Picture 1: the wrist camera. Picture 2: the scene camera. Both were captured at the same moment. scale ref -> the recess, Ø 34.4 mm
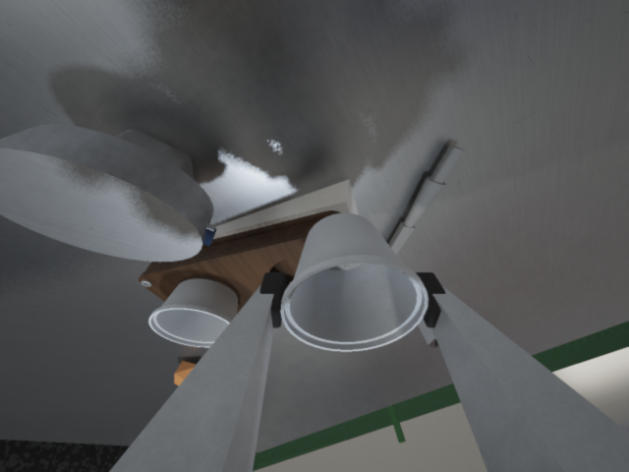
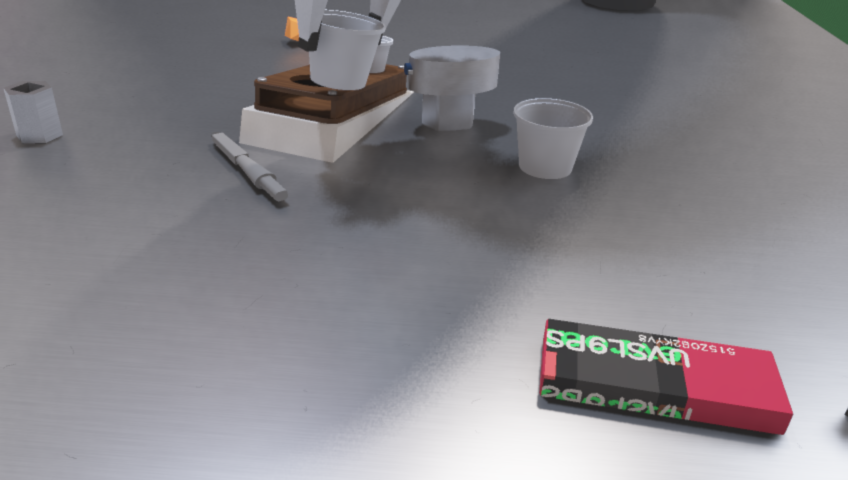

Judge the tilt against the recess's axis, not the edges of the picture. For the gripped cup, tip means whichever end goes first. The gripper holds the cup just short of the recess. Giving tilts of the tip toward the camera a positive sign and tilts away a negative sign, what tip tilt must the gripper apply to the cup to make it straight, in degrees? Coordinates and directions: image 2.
+5°
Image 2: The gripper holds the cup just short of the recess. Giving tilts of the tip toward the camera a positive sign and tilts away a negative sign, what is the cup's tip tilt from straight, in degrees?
-5°
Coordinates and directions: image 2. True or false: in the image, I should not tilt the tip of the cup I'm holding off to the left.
True
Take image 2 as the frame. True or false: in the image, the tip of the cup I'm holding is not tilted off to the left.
False
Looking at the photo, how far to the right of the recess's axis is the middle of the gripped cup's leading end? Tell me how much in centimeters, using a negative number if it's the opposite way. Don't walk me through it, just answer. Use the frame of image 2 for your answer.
1.1
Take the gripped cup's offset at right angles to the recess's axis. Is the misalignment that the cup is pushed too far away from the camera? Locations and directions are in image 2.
No
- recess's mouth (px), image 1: (300, 278)
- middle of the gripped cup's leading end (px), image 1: (342, 244)
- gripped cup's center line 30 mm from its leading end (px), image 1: (352, 304)
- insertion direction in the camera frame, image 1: [0.00, -0.67, 0.74]
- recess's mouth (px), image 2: (318, 80)
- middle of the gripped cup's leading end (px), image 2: (338, 81)
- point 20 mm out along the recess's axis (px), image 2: (319, 47)
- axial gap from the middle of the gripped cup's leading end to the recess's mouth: 0.8 cm
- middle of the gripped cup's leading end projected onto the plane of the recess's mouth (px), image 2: (337, 96)
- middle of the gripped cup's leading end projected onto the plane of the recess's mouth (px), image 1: (340, 231)
